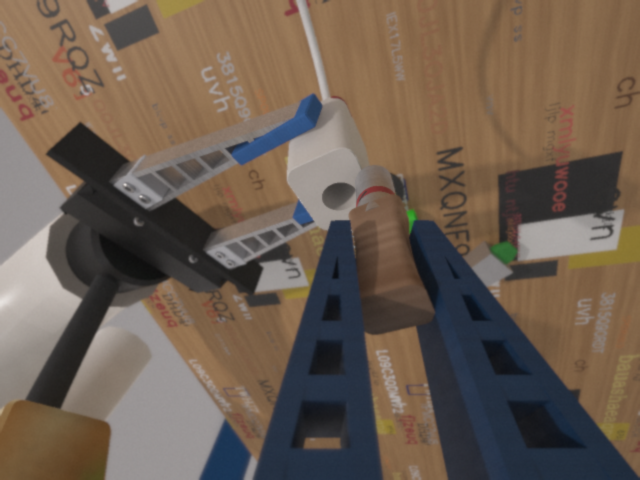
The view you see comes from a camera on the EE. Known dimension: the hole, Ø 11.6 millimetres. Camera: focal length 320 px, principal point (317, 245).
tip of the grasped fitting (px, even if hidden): (373, 181)
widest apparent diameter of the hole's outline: 36 px
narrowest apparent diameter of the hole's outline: 28 px
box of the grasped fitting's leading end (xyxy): [356, 165, 390, 196]
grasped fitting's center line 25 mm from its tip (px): (380, 229)
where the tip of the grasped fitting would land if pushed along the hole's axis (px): (372, 177)
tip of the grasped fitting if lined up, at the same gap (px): (339, 201)
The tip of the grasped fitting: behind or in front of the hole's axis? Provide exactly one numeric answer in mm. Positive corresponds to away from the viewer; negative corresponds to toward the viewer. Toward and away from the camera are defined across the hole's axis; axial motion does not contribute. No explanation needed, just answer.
-5
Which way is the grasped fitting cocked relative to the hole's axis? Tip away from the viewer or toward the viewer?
away
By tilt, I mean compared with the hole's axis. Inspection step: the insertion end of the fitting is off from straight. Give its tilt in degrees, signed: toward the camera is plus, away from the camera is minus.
-10°
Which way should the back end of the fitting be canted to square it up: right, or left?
It should be canted right.
